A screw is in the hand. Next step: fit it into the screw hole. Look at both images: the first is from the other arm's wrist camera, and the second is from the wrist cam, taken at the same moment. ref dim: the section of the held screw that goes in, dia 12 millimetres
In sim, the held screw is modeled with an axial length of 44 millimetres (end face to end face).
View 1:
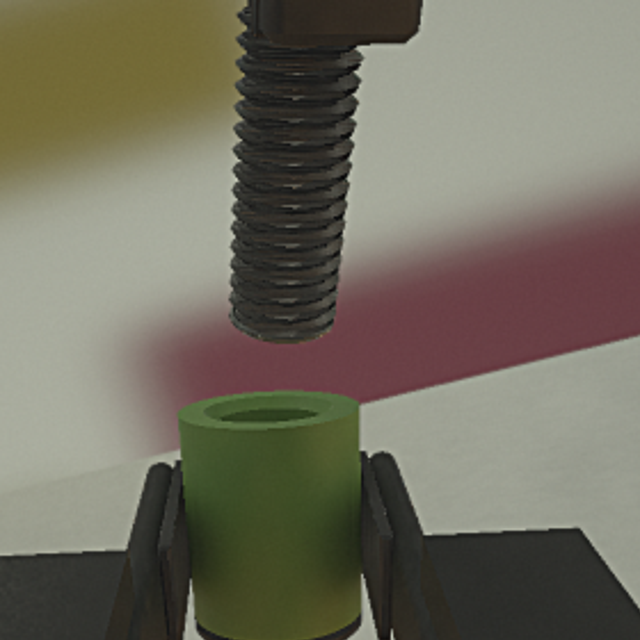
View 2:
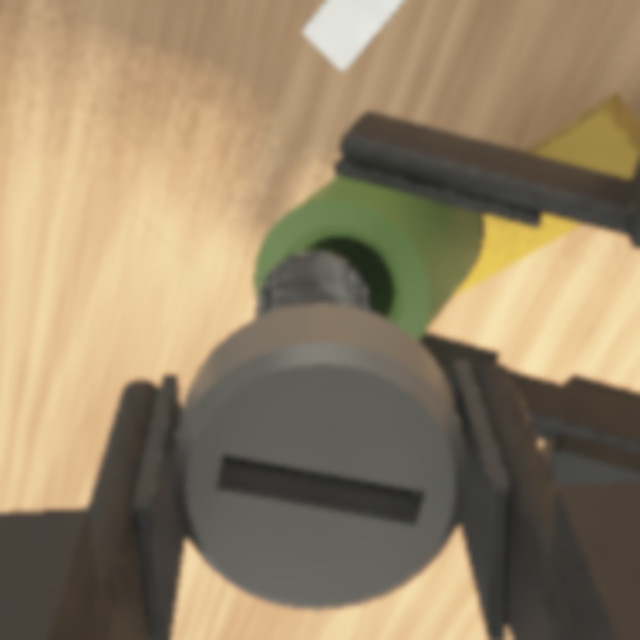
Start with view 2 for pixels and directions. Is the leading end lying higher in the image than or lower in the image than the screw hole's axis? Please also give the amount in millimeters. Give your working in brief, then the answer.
Leading end at (312, 304), screw hole at (339, 292)
Gap along the axis ≈ 9.7 mm
Pushed straight in, it lands at (341, 275)
Its miss has a component of 16.8 px up in the image
Scale that way ≈ 8.62 px/mm
Offset = 16.8 / 8.62 = 1.9 mm
Answer: 1.9 mm higher
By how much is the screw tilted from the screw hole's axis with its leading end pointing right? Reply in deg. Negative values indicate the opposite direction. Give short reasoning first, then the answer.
Leading end at (312, 304)
30 mm back along its center line: (317, 417)
If it were straight, that would be at (194, 416)
The difference has a component of 115.7 px right
At about 10.99 px/mm, that's 115.7 / 10.99 = 10.5 mm
Its tail end leans asin(10.5 / 30) = 20° that way, so its leading end points left
Answer: -20
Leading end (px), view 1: (281, 320)
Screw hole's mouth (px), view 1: (268, 408)
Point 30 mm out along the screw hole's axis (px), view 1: (254, 119)
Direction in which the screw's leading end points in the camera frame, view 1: [-0.05, 0.76, 0.64]
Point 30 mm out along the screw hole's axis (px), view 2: (235, 394)
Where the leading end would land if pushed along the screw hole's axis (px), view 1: (285, 407)
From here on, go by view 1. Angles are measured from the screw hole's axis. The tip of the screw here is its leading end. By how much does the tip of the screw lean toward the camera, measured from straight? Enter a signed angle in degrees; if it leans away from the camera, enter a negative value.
-20°
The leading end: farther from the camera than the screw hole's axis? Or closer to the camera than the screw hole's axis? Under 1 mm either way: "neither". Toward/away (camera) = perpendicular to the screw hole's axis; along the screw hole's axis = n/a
neither
